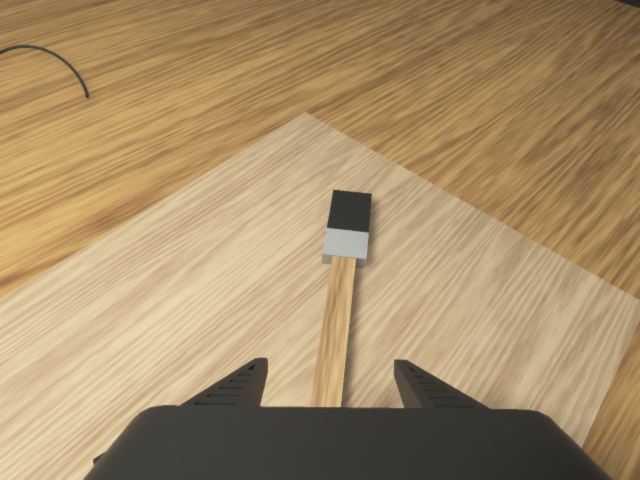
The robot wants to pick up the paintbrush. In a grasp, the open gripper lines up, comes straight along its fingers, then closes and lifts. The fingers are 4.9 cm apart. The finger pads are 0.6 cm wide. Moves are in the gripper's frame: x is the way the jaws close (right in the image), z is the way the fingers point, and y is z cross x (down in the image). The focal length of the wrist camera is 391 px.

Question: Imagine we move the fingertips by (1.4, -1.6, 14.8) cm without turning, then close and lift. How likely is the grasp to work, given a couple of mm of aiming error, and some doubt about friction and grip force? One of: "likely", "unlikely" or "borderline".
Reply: borderline
